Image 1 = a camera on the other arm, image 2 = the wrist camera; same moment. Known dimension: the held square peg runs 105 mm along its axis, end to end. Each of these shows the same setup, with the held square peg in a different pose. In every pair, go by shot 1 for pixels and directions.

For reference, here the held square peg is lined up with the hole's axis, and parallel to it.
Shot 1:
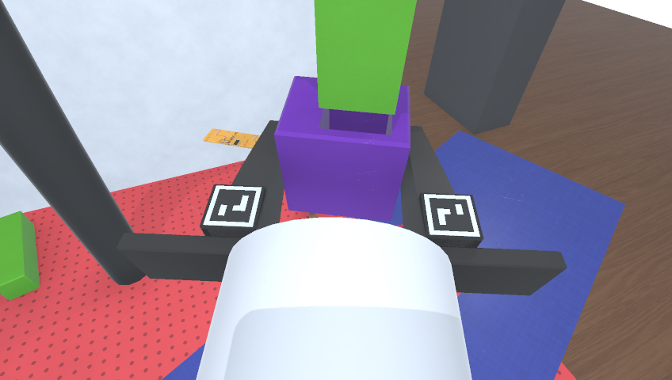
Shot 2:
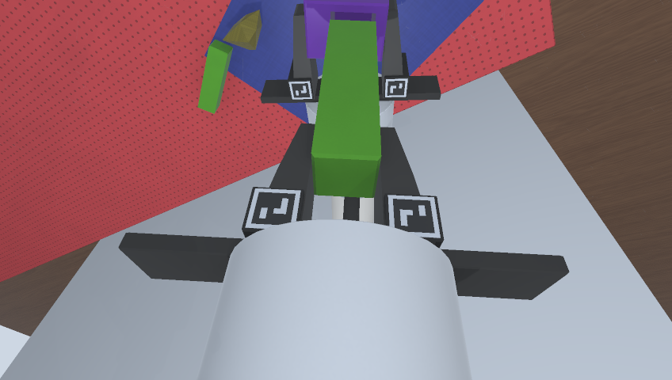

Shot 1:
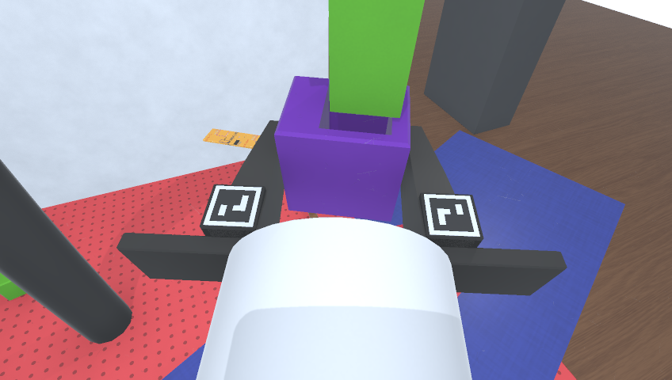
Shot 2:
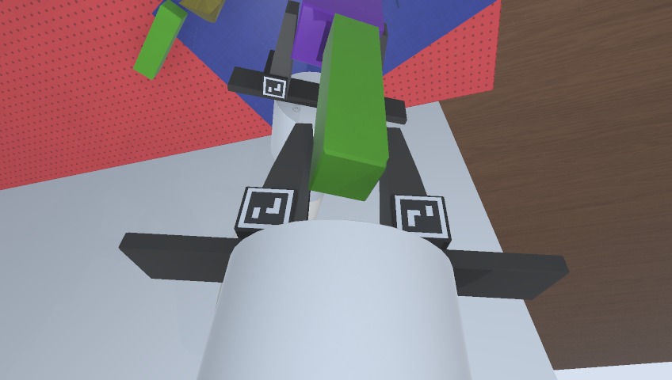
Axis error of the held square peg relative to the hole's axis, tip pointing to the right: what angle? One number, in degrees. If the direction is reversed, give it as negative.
0
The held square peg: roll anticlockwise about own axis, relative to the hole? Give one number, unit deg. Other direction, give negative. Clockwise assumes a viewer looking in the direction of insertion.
0
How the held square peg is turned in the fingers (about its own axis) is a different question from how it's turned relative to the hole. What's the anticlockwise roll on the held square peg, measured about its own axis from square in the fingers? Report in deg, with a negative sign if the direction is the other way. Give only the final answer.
-16
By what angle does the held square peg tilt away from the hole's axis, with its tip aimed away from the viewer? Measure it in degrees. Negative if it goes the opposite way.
0
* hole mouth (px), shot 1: (358, 108)

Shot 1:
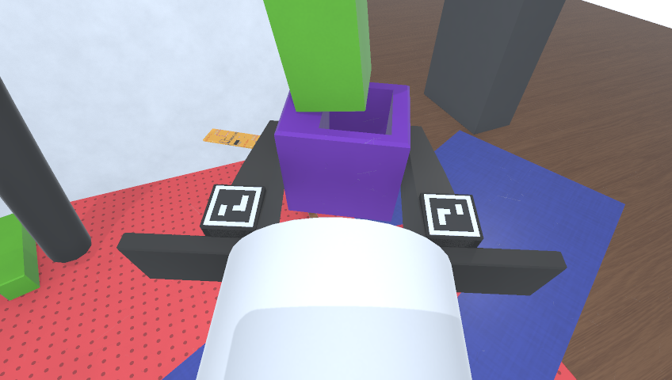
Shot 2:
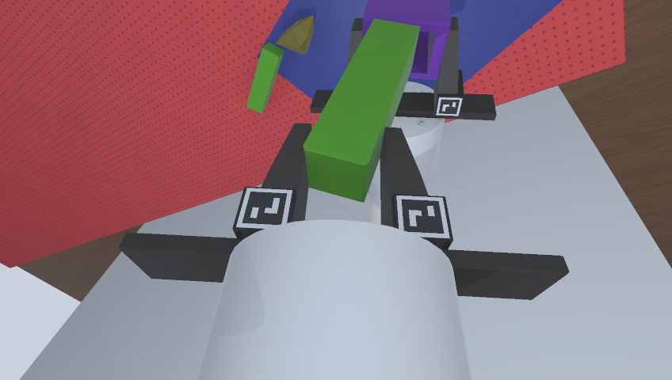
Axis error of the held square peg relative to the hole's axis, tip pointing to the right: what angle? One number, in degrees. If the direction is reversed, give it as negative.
9
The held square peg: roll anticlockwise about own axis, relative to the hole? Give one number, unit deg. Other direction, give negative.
-1
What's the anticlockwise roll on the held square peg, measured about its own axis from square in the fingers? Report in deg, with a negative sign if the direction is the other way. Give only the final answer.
1
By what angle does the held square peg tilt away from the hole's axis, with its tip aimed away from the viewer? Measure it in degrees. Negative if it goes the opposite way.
0
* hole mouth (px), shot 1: (358, 108)

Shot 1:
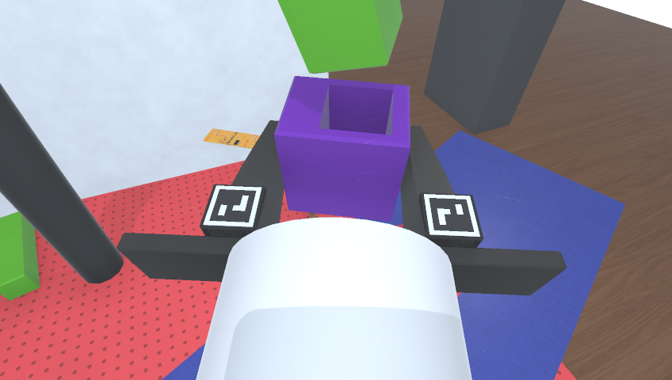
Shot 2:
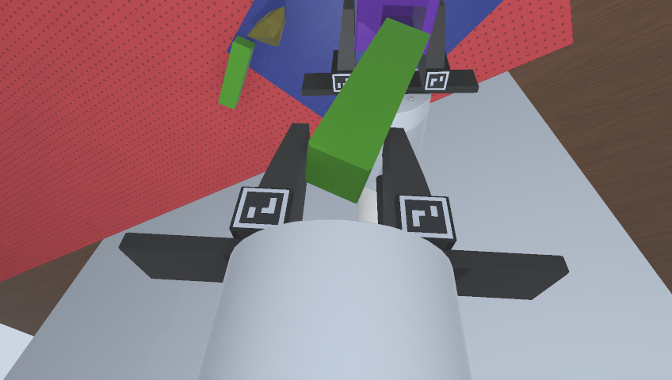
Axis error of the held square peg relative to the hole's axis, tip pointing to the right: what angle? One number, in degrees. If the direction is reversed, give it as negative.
19
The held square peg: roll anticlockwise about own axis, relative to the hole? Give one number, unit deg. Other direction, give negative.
-10
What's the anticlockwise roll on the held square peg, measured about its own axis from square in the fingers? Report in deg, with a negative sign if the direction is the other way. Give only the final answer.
-10
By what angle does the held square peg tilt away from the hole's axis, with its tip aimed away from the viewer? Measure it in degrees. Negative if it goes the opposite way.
0
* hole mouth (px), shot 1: (358, 108)
